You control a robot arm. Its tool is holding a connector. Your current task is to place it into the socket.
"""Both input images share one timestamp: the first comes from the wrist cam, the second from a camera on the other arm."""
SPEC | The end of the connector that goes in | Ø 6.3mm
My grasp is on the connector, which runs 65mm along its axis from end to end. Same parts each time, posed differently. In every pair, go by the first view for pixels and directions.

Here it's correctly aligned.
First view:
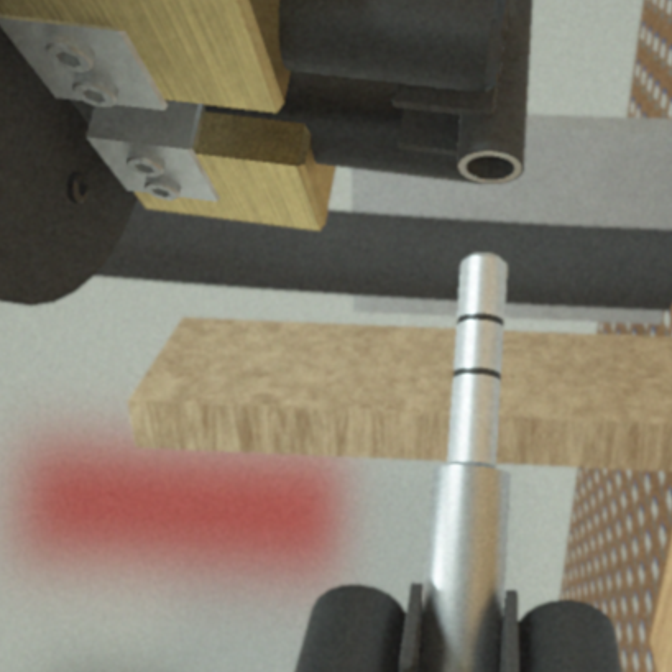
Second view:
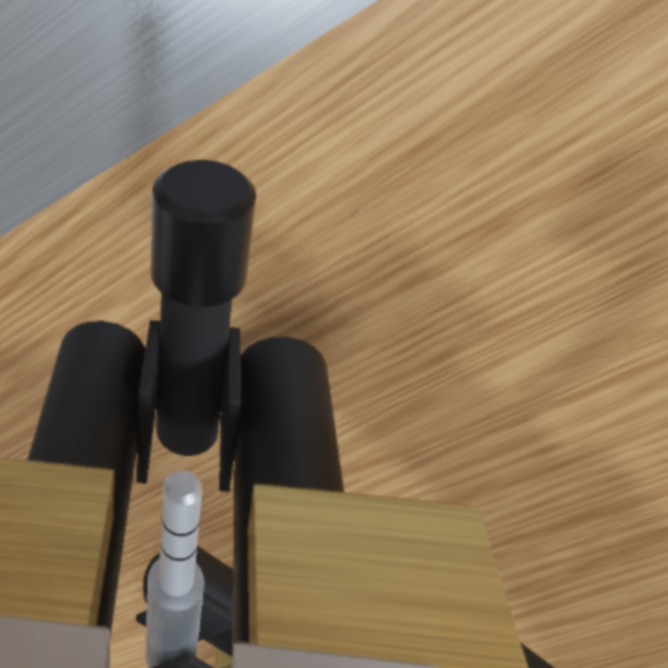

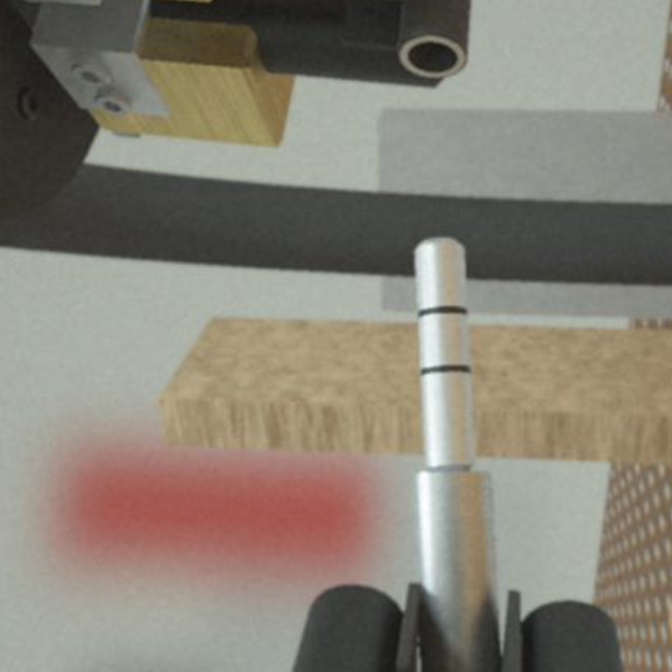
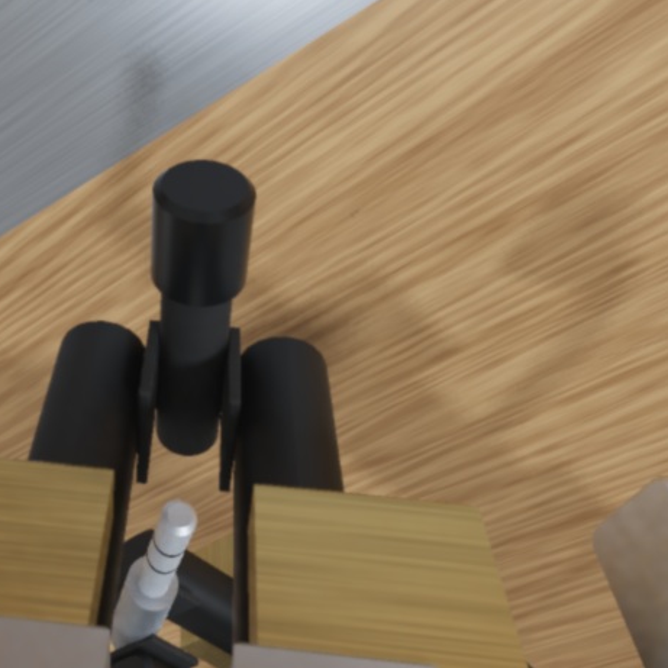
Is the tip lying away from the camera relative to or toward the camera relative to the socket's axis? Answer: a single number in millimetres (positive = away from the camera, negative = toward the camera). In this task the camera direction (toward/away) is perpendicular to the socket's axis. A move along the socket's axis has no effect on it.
-0.2
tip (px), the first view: (439, 242)
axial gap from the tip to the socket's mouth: 27.3 mm

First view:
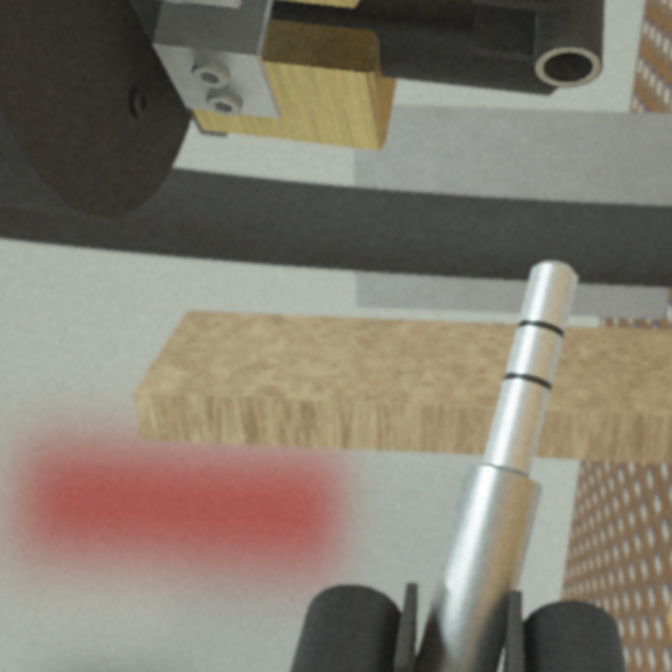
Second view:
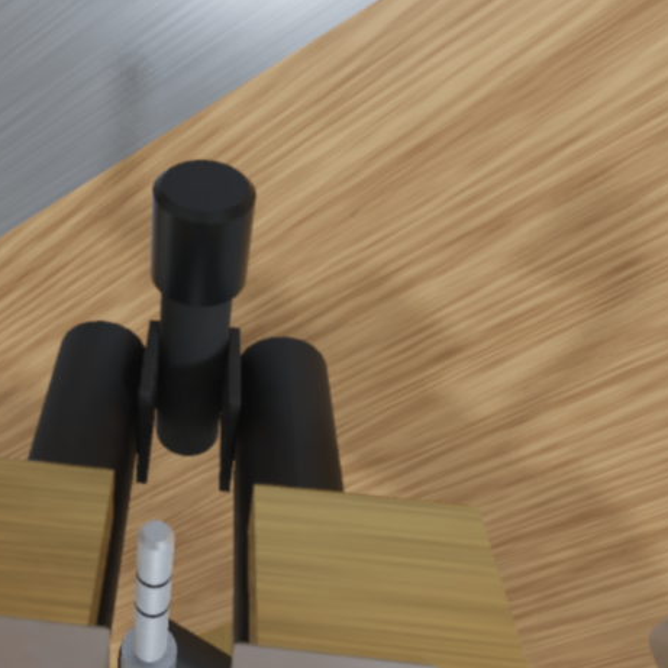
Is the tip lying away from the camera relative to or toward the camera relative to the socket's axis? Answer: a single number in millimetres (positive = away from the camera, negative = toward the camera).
3.9
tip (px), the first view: (556, 268)
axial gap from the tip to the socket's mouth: 28.4 mm

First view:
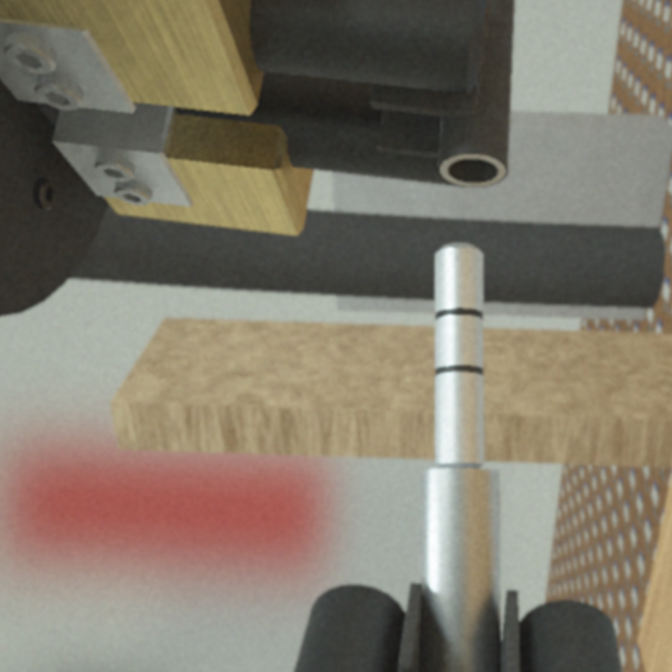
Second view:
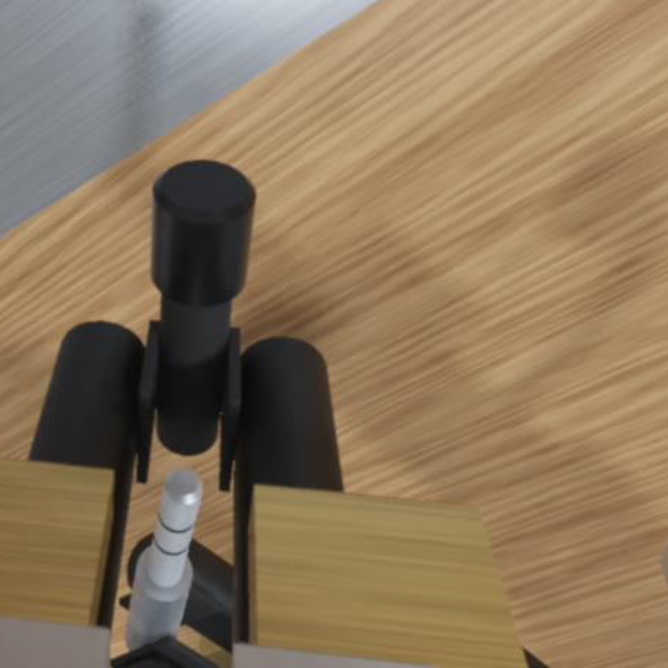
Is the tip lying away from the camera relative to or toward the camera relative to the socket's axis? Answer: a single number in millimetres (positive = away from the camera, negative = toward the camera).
-0.2
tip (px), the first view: (459, 248)
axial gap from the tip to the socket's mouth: 11.6 mm
